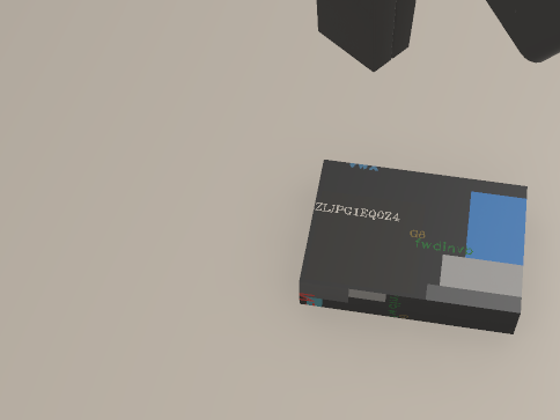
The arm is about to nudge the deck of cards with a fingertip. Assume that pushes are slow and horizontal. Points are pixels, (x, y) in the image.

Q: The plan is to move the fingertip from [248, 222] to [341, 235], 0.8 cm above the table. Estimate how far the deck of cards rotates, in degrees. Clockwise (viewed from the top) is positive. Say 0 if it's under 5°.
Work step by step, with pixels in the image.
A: In the image, it goes mostly right.
The center of mass is at [415, 244].
The push's line passes through the center of mass.
Pushing right, through the center of mass, slides it with almost no turn.
Answer: 0
